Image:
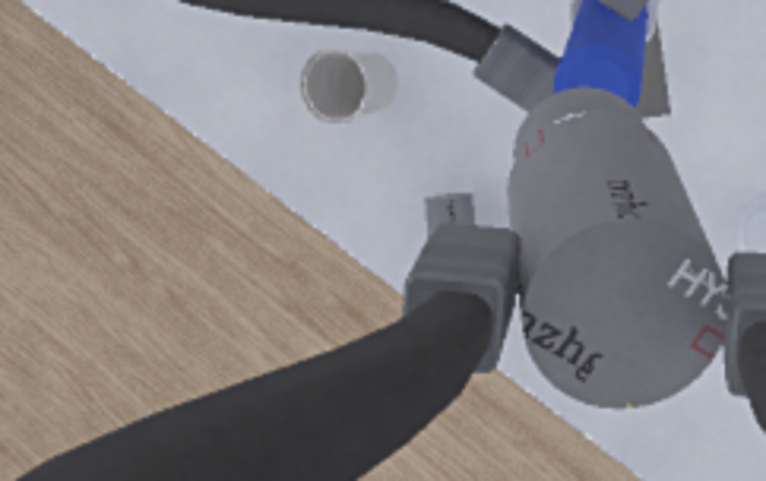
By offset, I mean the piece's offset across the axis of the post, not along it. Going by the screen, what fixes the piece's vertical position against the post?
Bring it higher

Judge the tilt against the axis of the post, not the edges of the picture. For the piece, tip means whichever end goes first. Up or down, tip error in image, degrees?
Up 4°

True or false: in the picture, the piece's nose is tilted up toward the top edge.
True

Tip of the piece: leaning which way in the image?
Left

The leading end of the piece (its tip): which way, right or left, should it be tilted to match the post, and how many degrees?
Right, 9°

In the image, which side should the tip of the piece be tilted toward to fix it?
Right
